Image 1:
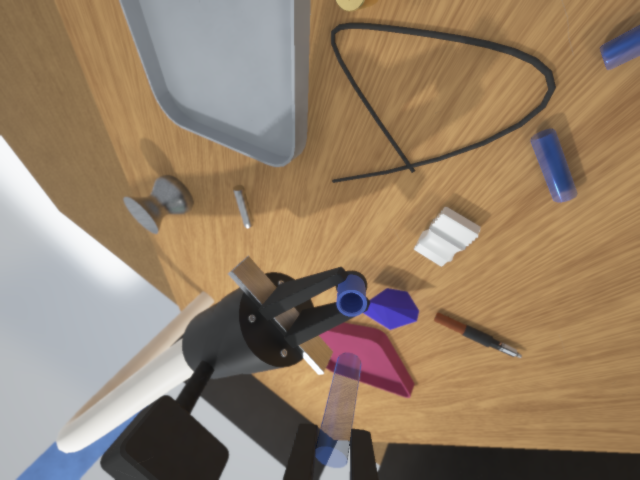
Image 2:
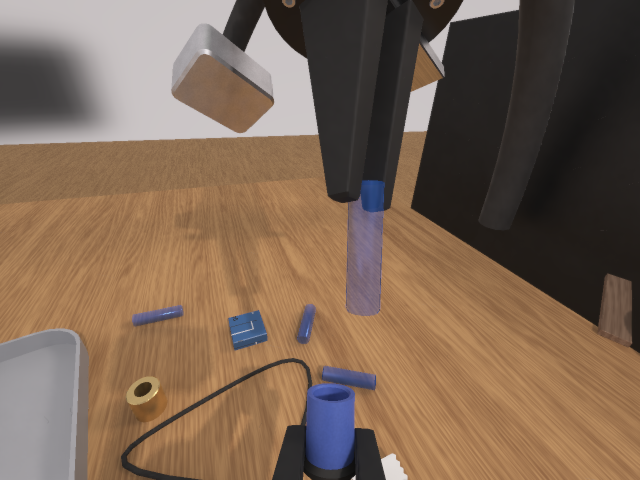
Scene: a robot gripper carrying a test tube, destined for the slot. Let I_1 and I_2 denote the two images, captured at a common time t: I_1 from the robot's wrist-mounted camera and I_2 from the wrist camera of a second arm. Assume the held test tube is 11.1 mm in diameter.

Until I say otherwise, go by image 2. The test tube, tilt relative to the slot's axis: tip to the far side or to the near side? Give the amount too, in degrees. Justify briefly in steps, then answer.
If it were straight, the test tube would be seen about 83° from end-on
It's seen about 73° from end-on
Its rear end leans 83 - 73 = 10° to the near side, so its tip points to the far side
Final answer: Far side, 10 degrees

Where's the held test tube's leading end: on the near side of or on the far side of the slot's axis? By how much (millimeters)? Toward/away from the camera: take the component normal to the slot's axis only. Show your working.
Image 2: tip at (362, 310), slot at (330, 392)
Image 1: tip at (349, 360), slot at (351, 303)
Let g be the gap along the axis, d the offset away from image 2's camera, and s the offset to the right in image 2
s ≈ 10.2 mm
In image 2 it looks 23.7 mm out along the axis: 0.93 g + 0.36 d - 0.02 s = 23.7
In image 1 it looks -1.2 mm across the axis (right is positive): 0.84 d + 0.55 s = -1.2
Solving: g = 28.8 mm, d = -8.1 mm
Final answer: Near side, 8.1 mm

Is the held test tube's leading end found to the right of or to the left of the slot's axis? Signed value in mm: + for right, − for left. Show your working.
Tip at (362, 310), slot at (330, 392)
Gap along the axis ≈ 28.7 mm
Pushed straight in, it lands at (362, 404)
Its miss has a component of 31.2 px right
Scale that way ≈ 3.07 px/mm
Offset = 31.2 / 3.07 = 10.2 mm
Final answer: 10.2

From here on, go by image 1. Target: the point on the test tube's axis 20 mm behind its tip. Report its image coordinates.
(341, 400)

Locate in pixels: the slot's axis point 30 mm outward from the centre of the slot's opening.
(351, 338)

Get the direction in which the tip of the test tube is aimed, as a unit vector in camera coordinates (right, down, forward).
[0.24, -0.41, 0.88]

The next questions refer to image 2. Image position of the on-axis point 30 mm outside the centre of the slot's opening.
(332, 303)

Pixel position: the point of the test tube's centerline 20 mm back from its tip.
(364, 249)

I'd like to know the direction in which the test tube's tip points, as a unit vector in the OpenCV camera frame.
[-0.02, 1.00, 0.07]

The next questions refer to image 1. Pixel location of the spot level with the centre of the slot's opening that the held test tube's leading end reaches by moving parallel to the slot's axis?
(349, 324)
